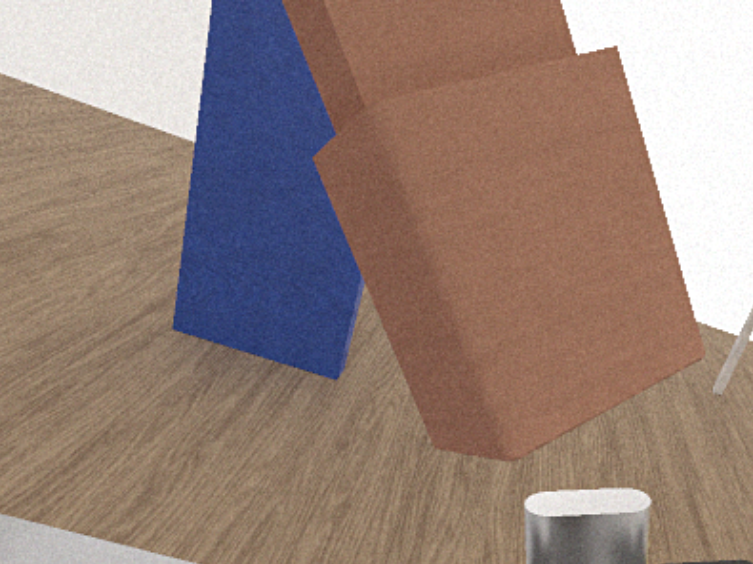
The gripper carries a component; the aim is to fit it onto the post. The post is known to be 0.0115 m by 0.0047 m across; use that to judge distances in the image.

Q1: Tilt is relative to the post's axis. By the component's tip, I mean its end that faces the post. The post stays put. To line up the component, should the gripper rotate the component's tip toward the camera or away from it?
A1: Rotate the tip 6° away from the camera.
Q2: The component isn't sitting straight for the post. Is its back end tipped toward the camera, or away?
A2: Away
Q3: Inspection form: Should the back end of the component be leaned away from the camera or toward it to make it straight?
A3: The back end should be leaned 6° toward the camera.
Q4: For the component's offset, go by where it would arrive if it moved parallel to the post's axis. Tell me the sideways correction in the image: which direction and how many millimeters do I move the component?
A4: Right, 1.6 mm
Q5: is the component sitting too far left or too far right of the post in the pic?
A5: too far left
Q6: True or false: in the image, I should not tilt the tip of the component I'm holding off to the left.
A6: False
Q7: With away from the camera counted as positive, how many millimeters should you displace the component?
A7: 1.9 mm
